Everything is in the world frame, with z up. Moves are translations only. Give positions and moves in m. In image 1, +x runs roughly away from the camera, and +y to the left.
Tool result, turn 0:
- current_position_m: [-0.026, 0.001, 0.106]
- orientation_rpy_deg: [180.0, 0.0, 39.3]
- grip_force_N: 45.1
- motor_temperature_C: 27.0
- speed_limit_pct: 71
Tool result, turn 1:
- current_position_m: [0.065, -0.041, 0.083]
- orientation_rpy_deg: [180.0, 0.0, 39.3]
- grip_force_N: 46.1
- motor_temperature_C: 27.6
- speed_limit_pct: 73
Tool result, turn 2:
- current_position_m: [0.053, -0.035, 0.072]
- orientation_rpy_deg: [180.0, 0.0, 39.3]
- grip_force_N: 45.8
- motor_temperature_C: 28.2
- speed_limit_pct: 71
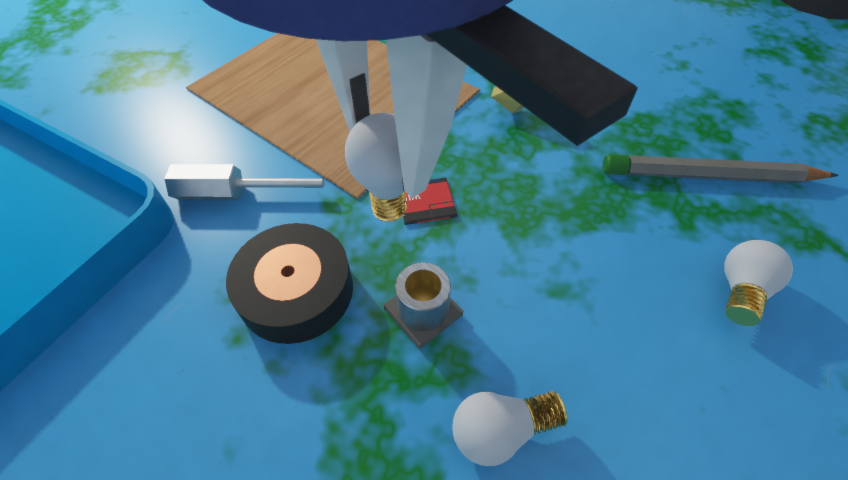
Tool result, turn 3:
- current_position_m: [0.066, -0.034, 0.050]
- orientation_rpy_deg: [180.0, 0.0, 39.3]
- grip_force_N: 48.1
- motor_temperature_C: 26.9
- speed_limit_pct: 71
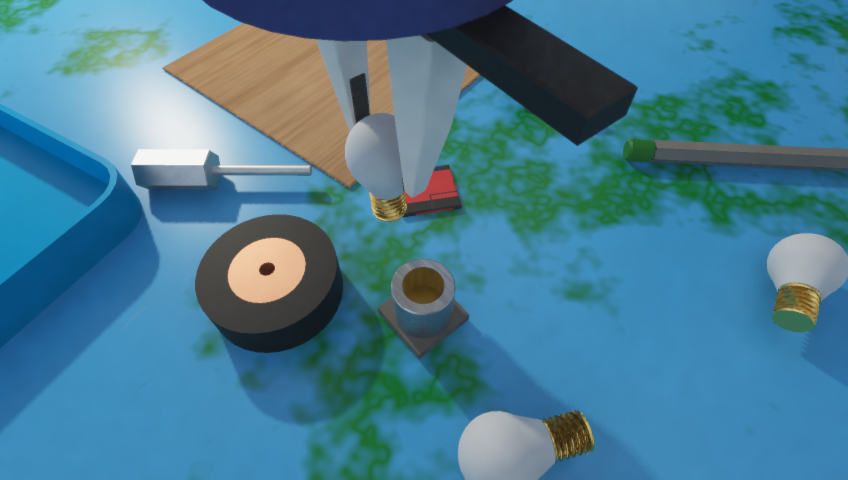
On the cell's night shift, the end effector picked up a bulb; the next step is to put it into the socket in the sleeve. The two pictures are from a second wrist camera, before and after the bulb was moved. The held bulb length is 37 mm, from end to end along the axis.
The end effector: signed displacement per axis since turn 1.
[0.001, 0.007, -0.033]
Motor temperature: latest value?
26.9 C
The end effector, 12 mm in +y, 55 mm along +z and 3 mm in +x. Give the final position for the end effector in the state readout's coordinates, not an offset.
[0.069, -0.022, 0.105]
